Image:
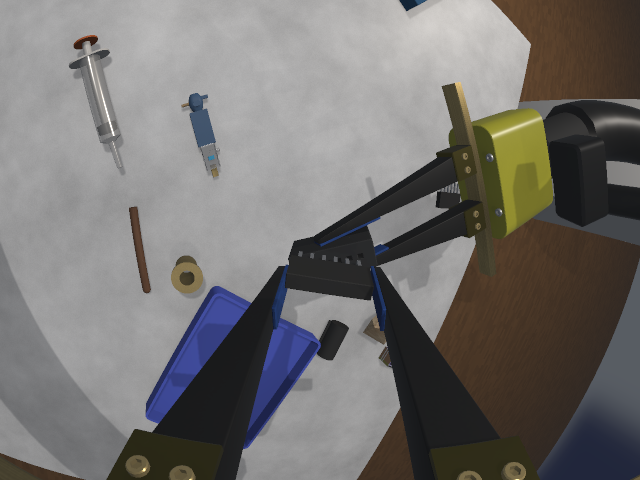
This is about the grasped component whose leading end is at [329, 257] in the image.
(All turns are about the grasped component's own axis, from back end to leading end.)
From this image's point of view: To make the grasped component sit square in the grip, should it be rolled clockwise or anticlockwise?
anticlockwise

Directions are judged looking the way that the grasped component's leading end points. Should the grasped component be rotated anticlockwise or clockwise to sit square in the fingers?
anticlockwise

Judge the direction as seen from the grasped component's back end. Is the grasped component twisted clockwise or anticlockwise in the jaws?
clockwise

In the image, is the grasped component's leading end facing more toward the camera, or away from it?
away

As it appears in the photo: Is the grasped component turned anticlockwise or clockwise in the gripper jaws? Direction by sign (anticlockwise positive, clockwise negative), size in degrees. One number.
-9
